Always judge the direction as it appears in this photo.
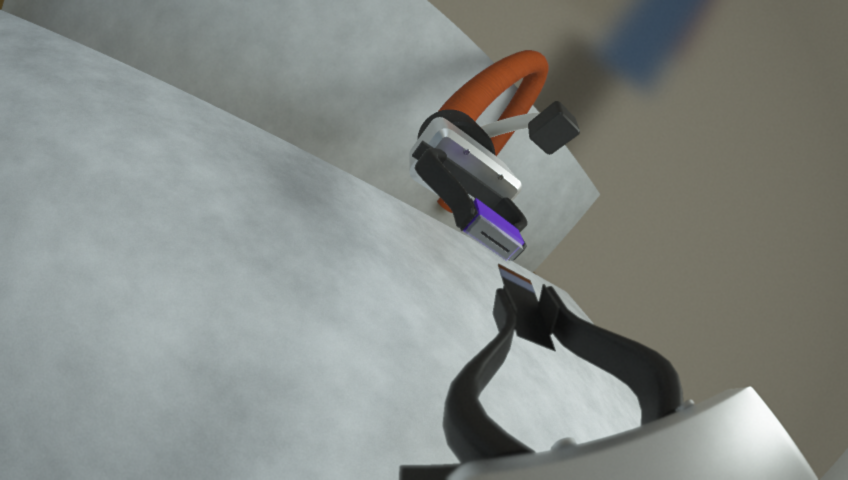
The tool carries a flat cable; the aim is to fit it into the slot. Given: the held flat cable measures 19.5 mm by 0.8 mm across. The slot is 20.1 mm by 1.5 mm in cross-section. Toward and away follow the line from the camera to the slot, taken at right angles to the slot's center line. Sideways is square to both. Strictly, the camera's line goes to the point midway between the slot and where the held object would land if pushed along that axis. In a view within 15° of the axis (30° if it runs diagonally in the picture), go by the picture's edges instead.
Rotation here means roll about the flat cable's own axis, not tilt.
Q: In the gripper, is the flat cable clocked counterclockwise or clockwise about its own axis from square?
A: clockwise
